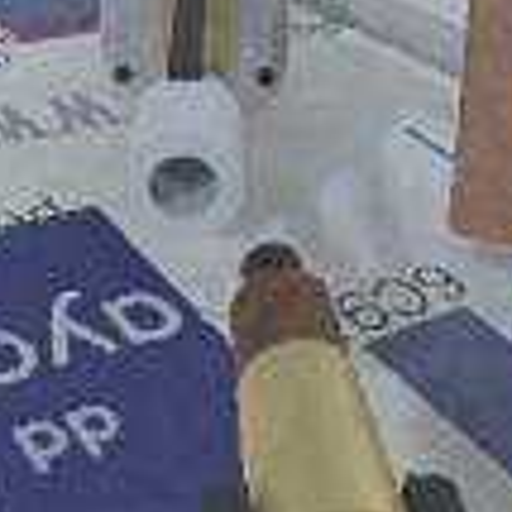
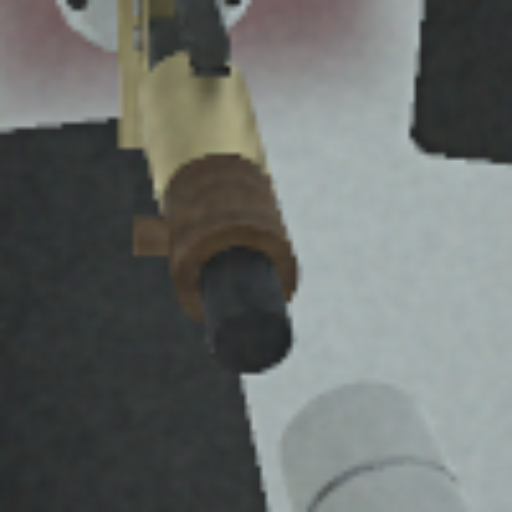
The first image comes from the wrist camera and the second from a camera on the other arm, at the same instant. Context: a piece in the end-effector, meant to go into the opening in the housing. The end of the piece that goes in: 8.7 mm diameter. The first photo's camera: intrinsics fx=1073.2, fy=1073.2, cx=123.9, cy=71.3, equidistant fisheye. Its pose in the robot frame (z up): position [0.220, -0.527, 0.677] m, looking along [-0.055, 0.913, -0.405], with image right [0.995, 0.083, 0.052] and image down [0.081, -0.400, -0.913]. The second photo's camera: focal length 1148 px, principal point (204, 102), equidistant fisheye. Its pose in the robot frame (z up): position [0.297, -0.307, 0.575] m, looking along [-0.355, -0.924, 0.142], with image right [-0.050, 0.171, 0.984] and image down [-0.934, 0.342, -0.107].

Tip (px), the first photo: (270, 267)
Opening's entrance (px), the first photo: (183, 186)
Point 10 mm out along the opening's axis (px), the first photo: (181, 221)
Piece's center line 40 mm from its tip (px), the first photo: (312, 454)
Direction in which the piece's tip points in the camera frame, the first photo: [0.00, -0.35, 0.94]
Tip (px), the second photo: (252, 342)
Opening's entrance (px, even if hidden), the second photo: (355, 445)
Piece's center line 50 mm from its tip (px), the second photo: (199, 125)
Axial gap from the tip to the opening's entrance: 2 mm
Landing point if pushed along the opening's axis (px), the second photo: (256, 355)
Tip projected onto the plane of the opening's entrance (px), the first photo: (269, 258)

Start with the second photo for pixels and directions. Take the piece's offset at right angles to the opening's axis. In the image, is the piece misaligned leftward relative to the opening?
Yes

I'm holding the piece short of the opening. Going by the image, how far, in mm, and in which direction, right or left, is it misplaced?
7 mm, left

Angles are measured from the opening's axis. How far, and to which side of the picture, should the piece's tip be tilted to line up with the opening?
1.6° to the right

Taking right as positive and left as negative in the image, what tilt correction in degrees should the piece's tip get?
1.6°

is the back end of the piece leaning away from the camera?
no

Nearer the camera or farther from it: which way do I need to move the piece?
Farther from it.
